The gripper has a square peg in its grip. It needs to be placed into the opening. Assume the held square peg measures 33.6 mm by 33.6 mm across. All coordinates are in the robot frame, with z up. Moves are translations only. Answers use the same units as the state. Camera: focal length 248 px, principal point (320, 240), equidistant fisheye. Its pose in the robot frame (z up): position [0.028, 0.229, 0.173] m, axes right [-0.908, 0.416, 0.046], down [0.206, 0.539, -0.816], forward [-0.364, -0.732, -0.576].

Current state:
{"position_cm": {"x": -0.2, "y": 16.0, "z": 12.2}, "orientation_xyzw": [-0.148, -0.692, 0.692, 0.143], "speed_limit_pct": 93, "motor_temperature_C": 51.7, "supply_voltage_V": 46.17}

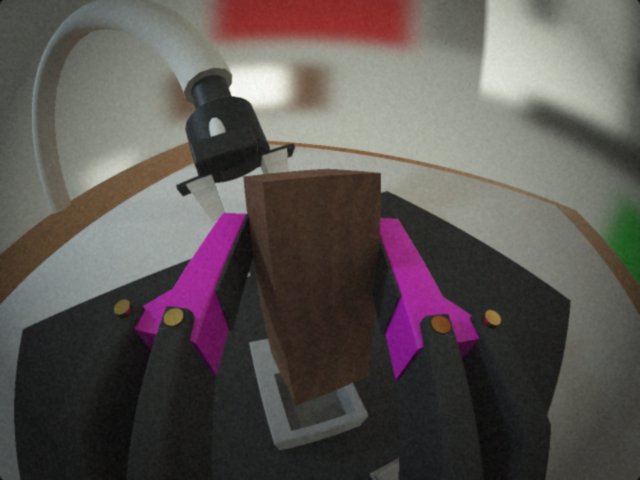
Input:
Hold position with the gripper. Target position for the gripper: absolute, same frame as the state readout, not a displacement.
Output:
{"x": -0.2, "y": 16.0, "z": 12.2}
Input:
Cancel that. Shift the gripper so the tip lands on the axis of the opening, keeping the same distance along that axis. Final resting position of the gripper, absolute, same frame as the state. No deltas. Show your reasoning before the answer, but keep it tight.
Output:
Now at {"x": -0.2, "y": 16.0, "z": 12.2}
Move by {"x": 0.2, "y": 0.3, "z": 0.0}
x: -0.2 + 0.2 = 0.0
y: 16.0 + 0.3 = 16.3
z: 12.2 + 0.0 = 12.2
=> {"x": 0.0, "y": 16.3, "z": 12.2}
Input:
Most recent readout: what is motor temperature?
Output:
51.7 C
